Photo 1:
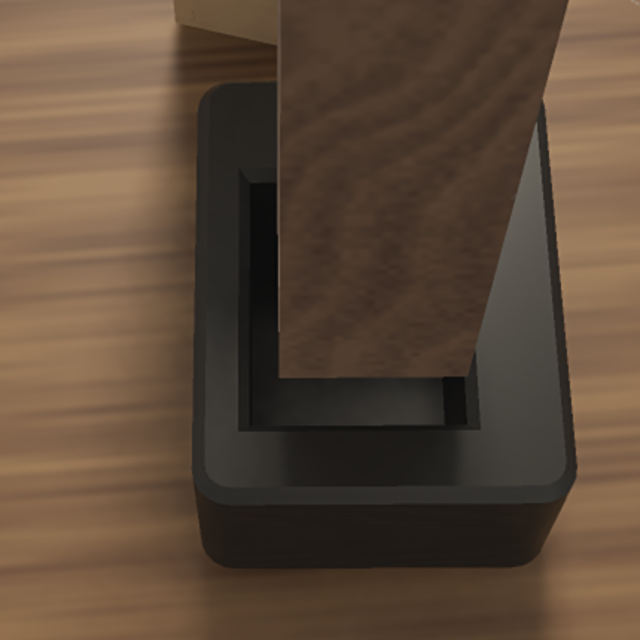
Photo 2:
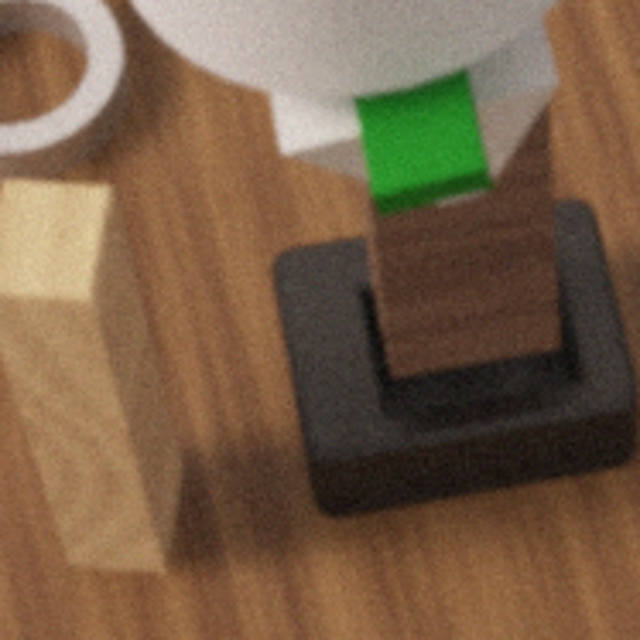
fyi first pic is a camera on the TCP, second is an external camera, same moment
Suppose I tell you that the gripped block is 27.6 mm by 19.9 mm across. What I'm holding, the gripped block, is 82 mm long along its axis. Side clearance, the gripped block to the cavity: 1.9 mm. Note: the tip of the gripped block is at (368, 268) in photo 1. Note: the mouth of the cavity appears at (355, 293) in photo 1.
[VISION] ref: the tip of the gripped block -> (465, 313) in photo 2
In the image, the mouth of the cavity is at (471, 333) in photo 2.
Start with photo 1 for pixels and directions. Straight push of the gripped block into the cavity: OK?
Yes. It's lined up and straight, so slide it straight in.
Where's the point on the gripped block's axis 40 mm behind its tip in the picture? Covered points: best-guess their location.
(397, 15)
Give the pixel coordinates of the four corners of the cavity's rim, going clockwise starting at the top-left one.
(249, 176), (453, 174), (468, 419), (249, 421)
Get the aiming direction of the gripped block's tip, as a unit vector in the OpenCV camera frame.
[0.01, 0.37, 0.93]
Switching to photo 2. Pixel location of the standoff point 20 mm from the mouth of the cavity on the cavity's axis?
(465, 271)
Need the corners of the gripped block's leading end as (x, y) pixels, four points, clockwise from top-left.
(377, 280), (532, 253), (554, 347), (396, 375)
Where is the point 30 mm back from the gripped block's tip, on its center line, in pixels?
(456, 217)
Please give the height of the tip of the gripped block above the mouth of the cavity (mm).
4.5 mm
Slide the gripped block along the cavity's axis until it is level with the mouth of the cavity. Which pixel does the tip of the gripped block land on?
(466, 327)
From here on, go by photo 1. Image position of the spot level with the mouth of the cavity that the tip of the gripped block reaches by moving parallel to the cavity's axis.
(366, 289)
